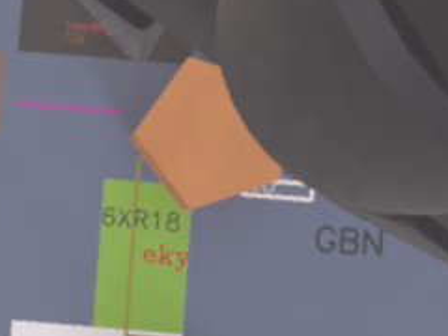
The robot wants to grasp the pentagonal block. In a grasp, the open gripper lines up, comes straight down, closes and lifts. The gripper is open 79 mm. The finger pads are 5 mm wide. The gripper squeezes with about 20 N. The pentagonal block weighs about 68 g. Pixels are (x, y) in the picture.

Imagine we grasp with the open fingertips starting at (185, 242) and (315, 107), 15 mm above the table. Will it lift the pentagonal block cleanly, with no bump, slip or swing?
No
